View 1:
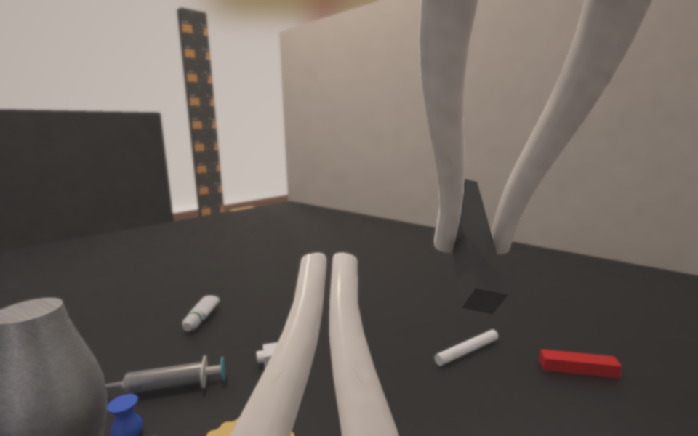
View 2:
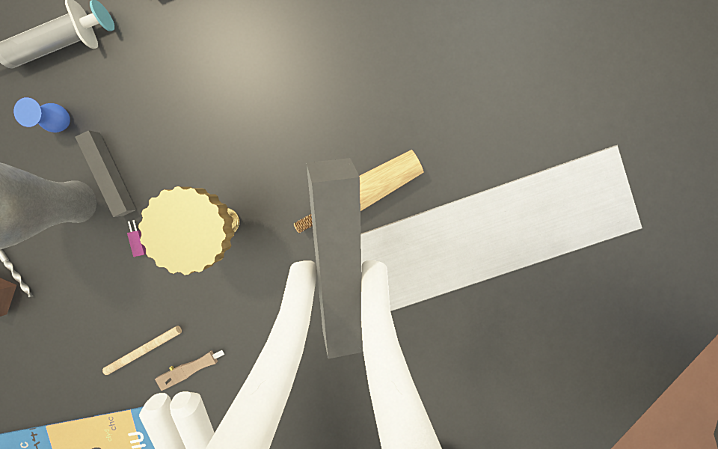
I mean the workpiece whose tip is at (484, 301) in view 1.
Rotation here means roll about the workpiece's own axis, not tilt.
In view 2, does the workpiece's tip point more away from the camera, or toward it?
away
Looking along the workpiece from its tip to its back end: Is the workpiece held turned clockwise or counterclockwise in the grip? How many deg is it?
clockwise, 13 degrees
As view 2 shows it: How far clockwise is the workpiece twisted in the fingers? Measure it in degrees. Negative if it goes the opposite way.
-13
